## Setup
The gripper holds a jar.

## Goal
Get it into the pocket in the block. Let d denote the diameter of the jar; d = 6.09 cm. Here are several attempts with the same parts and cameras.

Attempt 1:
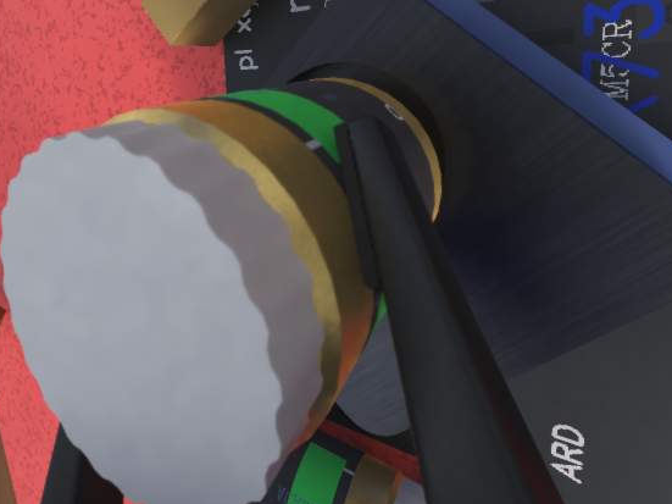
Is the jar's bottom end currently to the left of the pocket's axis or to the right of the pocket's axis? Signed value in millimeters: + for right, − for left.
2
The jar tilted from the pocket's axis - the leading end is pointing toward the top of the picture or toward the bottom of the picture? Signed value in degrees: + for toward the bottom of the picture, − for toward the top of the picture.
-1
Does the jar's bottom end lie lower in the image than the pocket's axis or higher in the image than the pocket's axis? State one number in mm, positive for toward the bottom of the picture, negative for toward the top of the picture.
4
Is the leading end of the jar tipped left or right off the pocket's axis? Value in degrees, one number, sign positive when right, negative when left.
1
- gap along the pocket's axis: 11 mm

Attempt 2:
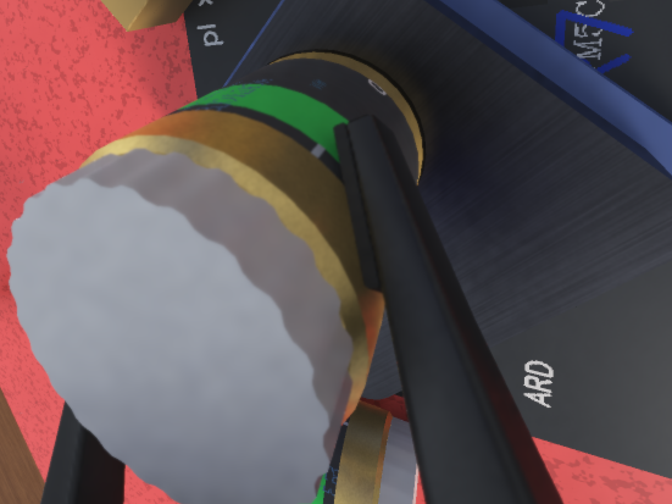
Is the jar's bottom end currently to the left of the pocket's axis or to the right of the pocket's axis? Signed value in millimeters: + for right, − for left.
0
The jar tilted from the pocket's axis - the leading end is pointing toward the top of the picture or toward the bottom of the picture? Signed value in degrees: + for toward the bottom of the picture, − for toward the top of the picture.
0
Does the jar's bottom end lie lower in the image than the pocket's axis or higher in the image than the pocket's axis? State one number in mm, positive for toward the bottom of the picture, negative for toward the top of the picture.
0
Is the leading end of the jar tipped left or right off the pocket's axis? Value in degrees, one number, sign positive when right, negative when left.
0
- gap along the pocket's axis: 1 mm

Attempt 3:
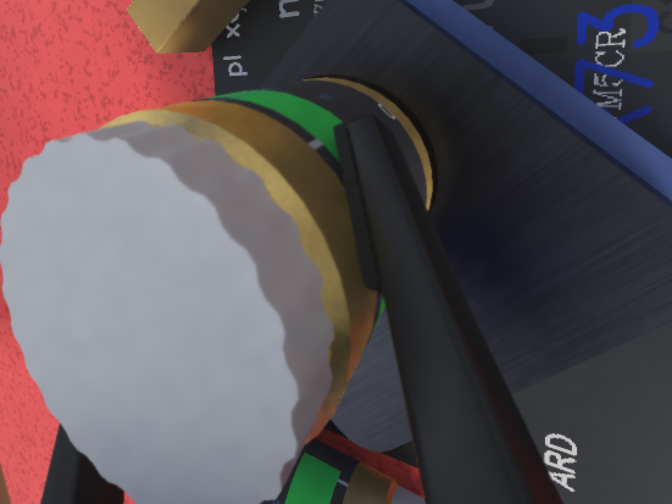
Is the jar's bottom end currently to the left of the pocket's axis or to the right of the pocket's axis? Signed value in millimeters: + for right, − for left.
0
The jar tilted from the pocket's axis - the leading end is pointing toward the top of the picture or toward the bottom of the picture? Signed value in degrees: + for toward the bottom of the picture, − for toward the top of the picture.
0
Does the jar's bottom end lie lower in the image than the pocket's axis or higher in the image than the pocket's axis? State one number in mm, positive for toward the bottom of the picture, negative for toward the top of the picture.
0
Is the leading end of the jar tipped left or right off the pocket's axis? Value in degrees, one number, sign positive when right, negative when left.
0
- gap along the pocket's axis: 5 mm

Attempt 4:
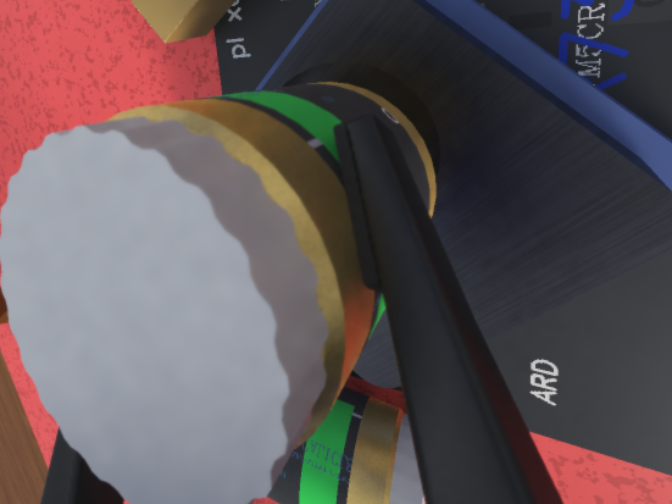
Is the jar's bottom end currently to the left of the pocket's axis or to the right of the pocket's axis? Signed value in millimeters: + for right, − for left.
2
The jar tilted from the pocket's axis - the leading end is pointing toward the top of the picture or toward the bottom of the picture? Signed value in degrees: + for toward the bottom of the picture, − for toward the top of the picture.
7
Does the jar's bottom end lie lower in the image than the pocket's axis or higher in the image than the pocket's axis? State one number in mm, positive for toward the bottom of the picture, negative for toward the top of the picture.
2
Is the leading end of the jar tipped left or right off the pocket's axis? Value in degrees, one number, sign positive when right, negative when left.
5
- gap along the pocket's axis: 22 mm

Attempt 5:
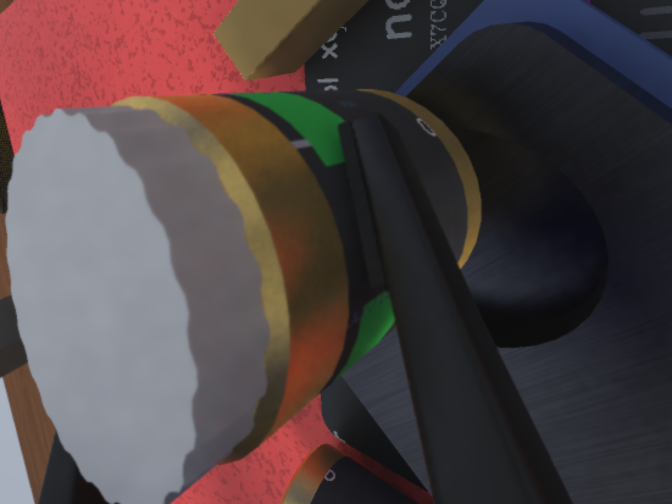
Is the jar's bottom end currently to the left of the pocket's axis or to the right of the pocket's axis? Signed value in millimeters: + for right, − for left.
-23
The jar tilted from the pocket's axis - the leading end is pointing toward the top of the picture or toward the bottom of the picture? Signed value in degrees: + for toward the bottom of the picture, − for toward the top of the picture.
6
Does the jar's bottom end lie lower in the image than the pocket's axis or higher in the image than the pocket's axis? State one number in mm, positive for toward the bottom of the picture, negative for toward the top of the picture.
-9
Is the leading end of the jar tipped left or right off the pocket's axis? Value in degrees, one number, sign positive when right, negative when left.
4
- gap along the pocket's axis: 8 mm
